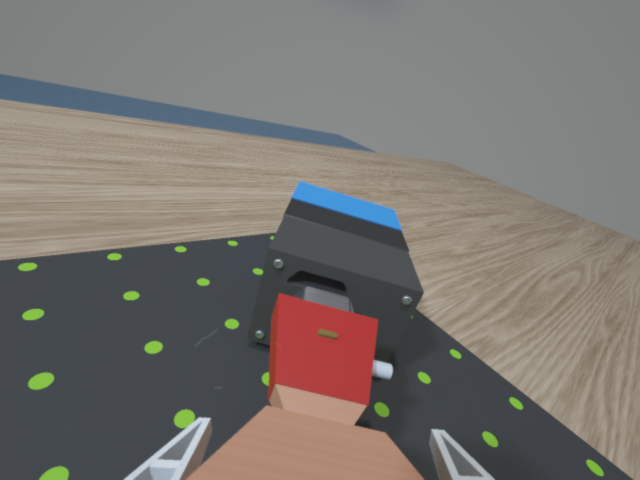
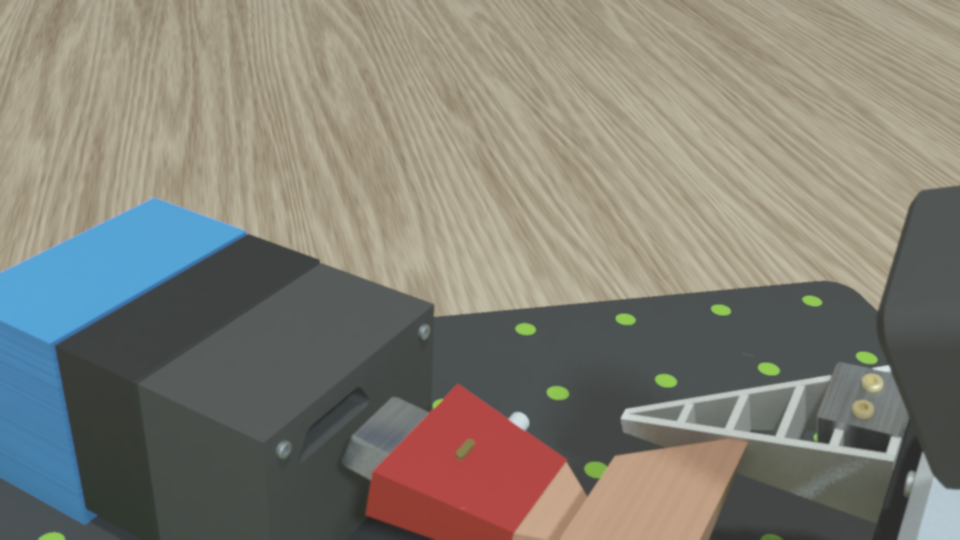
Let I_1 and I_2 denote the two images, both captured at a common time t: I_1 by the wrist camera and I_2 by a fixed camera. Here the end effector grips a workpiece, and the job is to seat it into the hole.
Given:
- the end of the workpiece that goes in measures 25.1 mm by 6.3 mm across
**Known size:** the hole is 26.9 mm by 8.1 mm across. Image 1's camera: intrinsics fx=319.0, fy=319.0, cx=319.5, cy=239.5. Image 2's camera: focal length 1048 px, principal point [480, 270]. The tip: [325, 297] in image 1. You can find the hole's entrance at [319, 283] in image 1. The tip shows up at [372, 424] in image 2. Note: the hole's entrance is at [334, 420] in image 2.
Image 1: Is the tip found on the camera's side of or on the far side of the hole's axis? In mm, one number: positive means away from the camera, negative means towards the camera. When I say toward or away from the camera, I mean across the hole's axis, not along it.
0.3
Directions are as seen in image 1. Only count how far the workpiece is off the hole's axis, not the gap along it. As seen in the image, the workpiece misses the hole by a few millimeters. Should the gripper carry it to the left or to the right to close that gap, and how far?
To the left, 3.1 mm
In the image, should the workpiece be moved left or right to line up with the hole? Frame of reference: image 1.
Left
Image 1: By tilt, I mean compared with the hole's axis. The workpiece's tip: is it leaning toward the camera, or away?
toward
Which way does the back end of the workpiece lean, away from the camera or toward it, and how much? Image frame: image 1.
Away from the camera, 7.6 degrees.
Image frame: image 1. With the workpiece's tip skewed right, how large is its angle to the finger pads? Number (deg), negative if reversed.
1.7
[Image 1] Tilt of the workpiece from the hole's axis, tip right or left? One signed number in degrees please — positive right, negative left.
-0.9
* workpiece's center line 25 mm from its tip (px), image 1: [321, 349]
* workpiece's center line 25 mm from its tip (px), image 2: [465, 472]
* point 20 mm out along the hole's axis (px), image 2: [406, 451]
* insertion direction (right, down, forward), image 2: [-0.86, -0.29, 0.42]
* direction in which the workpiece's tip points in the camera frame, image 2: [-0.87, -0.38, 0.32]
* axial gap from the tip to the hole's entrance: 8.3 mm
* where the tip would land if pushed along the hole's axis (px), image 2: [343, 412]
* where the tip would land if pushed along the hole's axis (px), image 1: [326, 285]
